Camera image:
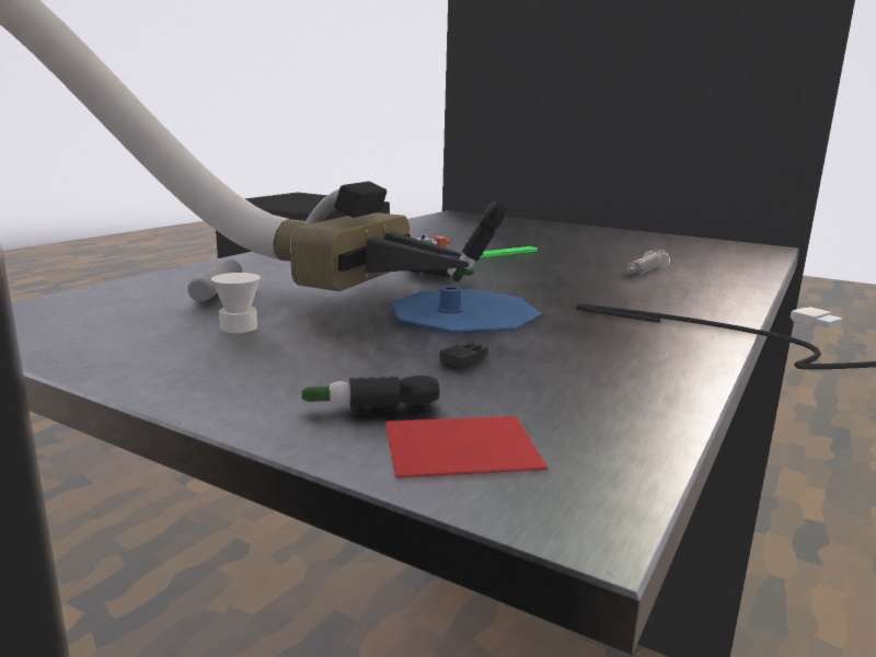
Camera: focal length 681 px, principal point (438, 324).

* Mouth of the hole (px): (450, 288)
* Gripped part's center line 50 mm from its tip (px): (482, 236)
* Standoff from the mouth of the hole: 2.5 mm
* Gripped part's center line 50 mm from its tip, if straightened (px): (456, 227)
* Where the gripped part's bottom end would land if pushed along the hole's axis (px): (454, 282)

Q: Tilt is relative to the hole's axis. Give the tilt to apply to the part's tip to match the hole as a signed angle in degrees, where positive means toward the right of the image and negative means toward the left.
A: +27°

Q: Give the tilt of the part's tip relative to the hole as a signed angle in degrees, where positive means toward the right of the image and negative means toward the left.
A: -27°

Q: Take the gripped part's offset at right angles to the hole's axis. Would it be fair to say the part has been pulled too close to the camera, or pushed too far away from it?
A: pushed

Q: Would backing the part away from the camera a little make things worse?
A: Yes
